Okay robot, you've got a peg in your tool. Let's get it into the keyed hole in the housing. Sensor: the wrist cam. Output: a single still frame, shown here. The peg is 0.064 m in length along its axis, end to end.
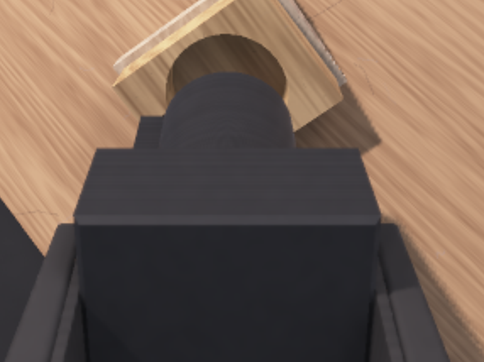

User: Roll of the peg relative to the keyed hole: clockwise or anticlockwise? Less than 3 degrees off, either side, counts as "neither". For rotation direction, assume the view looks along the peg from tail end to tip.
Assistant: clockwise
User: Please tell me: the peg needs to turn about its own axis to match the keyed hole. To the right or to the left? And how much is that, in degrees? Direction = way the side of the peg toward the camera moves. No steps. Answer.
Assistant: left, 37 degrees
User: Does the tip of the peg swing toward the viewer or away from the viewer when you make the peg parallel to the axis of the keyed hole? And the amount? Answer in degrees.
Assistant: away, 6 degrees
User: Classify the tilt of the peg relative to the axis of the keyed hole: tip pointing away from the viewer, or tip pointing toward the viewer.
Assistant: toward
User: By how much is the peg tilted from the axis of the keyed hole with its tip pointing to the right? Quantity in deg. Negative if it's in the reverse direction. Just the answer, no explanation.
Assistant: -4
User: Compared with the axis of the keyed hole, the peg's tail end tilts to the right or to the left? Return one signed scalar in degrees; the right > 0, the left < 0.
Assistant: 4
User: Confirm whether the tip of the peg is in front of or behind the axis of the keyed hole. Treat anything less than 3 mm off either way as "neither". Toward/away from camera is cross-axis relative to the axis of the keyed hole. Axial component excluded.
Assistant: neither
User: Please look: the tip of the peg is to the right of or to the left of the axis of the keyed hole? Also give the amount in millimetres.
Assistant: right, 1 mm
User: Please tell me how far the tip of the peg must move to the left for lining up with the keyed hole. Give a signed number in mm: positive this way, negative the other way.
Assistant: 1
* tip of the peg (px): (227, 128)
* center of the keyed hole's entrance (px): (226, 93)
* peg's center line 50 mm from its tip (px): (227, 276)
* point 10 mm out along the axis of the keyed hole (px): (224, 107)
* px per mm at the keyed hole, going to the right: 3.6
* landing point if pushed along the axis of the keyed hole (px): (230, 99)
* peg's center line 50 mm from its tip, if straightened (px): (213, 247)
